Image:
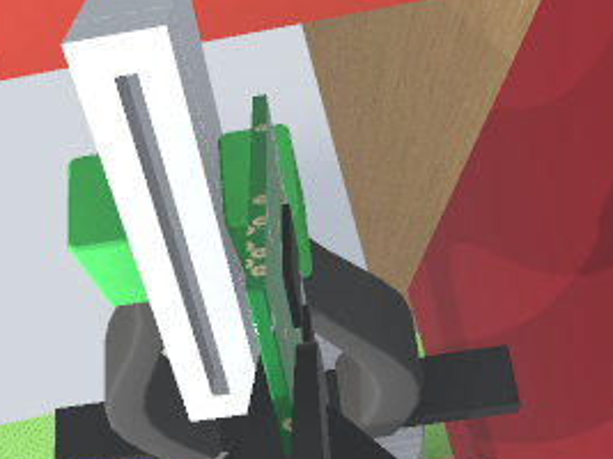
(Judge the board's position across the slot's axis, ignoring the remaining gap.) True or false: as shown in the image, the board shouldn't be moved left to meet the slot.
False

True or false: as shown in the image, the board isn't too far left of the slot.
True

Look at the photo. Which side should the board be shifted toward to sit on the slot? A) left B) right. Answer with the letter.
A
